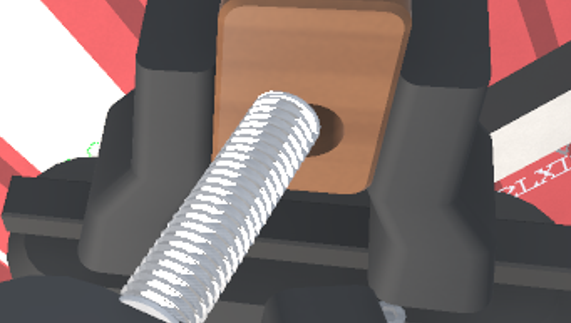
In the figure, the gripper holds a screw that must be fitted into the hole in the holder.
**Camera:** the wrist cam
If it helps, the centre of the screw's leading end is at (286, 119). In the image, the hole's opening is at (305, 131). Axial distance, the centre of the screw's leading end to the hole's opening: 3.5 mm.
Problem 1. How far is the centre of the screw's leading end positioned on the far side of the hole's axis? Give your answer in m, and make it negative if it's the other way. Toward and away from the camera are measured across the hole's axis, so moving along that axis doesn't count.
-0.0051
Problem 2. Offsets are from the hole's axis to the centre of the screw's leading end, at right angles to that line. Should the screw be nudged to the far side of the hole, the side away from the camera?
Yes
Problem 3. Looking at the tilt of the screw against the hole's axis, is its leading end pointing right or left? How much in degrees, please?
20 degrees right
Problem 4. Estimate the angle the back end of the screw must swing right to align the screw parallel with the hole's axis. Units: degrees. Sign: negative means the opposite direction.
+20
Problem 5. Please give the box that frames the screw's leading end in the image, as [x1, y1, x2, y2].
[253, 90, 321, 146]
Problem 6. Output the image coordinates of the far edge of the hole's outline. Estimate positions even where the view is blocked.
(303, 157)
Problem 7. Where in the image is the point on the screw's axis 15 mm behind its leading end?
(224, 212)
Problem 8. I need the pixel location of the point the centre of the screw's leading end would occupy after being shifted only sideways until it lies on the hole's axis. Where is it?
(304, 153)
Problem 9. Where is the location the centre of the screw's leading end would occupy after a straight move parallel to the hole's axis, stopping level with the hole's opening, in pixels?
(288, 97)
